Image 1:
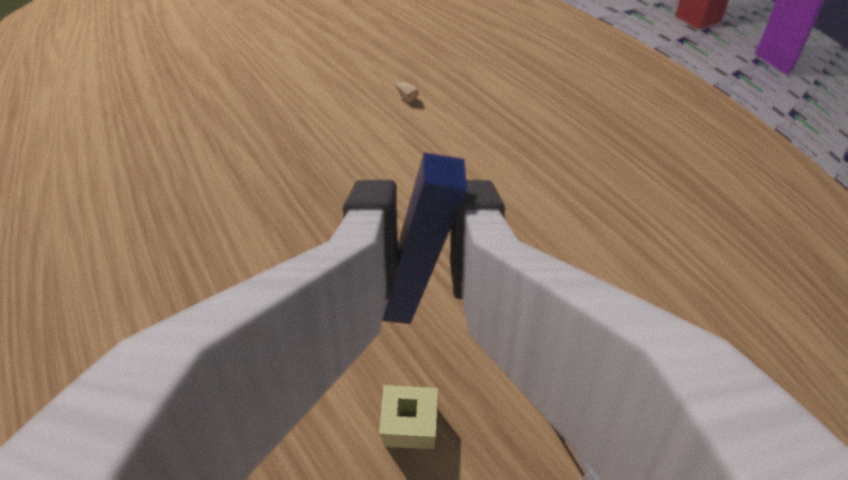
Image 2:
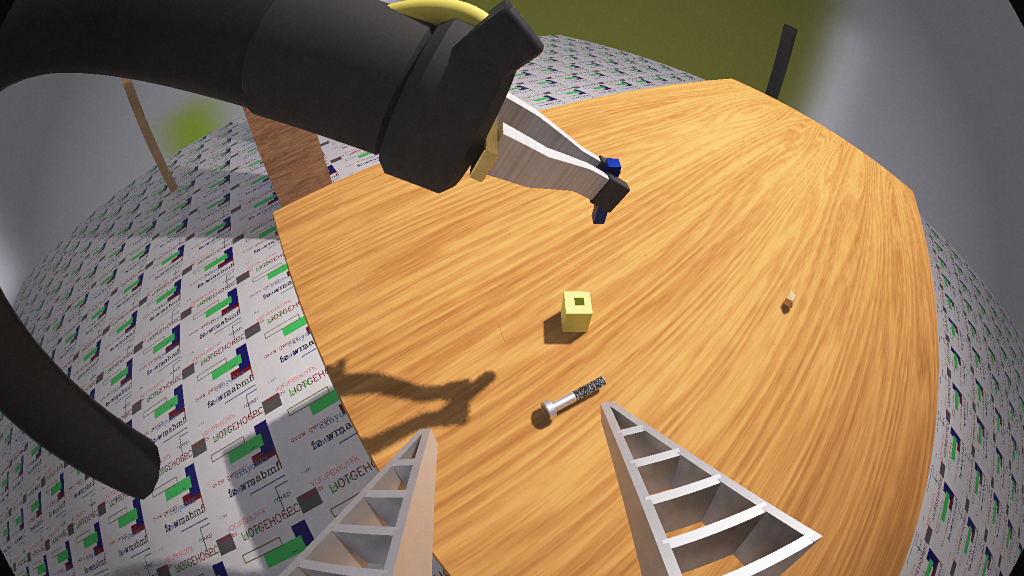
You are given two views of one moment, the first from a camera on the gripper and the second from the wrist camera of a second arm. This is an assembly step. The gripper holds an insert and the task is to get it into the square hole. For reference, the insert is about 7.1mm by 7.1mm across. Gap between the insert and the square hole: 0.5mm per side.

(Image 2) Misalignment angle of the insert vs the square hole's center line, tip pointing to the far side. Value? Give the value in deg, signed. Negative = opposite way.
12
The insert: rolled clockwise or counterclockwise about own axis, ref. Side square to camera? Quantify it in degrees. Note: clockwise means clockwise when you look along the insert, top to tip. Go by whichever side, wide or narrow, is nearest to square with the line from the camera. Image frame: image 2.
Hard to tell from this view: somewhere between 13° counterclockwise and 48° counterclockwise. A closer look or another angle would help.
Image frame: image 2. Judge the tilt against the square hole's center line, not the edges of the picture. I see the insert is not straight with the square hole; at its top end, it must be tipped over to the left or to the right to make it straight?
It must be tipped to the left.
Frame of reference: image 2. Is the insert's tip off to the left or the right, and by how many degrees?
The left, 3°
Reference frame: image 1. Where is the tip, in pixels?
(396, 310)
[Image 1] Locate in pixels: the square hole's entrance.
(407, 407)
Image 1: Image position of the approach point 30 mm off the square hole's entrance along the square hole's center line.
(404, 383)
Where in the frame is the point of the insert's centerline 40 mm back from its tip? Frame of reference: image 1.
(433, 204)
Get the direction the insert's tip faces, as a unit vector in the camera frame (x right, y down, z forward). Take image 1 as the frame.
[-0.21, 0.59, 0.78]
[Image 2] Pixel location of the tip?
(597, 219)
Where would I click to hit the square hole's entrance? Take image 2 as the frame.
(579, 301)
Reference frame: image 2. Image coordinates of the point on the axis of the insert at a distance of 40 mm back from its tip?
(610, 174)
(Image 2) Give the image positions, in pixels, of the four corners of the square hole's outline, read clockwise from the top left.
(573, 297), (583, 297), (584, 305), (574, 305)
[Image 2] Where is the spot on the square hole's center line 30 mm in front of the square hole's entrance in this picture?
(585, 276)
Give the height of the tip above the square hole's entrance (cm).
8.34 cm
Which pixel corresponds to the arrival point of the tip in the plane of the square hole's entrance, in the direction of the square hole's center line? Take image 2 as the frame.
(579, 301)
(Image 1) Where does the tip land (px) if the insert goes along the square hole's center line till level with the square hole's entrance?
(407, 407)
